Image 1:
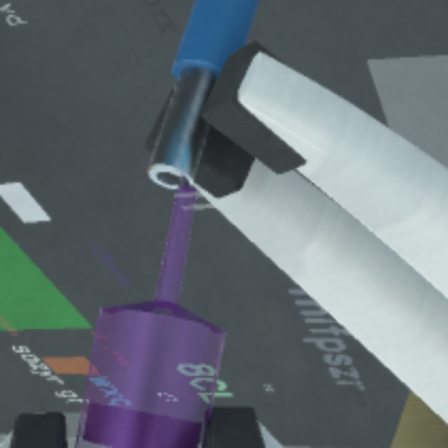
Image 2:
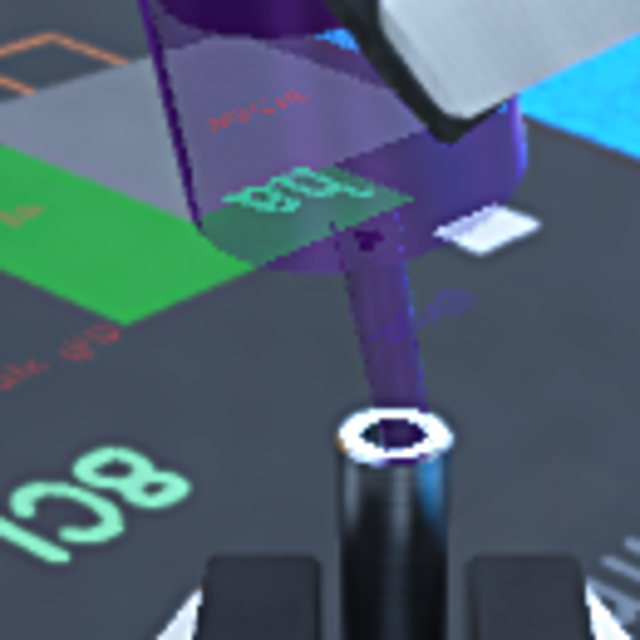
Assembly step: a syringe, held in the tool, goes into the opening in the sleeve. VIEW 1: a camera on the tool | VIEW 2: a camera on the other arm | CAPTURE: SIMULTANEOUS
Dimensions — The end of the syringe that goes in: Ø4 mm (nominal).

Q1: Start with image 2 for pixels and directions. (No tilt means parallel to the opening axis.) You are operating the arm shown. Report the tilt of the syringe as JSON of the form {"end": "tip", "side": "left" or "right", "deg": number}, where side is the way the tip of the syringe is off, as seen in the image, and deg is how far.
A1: {"end": "tip", "side": "right", "deg": 8}

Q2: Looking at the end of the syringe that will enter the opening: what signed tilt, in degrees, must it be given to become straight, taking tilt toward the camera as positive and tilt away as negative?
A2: 12°

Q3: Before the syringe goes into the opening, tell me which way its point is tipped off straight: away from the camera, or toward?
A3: Away

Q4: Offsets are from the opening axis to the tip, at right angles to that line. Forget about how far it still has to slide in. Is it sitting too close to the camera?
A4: Yes

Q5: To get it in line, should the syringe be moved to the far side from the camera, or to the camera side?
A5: To the far side from the camera, 3.1 mm.

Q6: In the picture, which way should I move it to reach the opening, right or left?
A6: left

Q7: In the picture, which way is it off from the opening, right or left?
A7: right
